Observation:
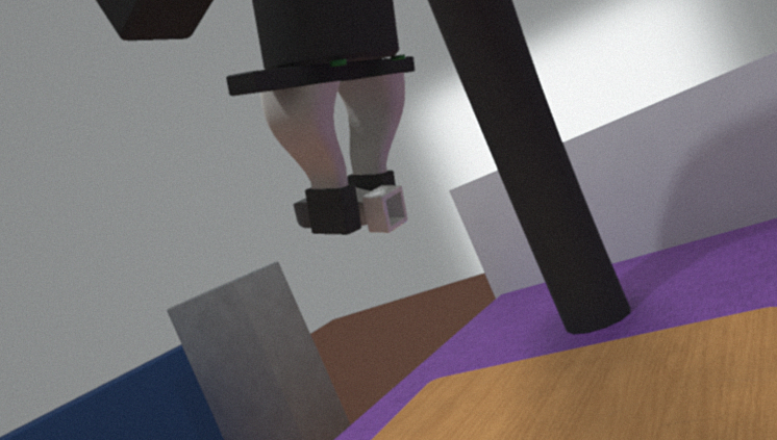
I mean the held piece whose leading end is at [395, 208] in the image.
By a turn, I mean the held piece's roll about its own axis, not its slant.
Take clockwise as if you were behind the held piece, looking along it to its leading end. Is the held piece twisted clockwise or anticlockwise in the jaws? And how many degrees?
5 degrees clockwise
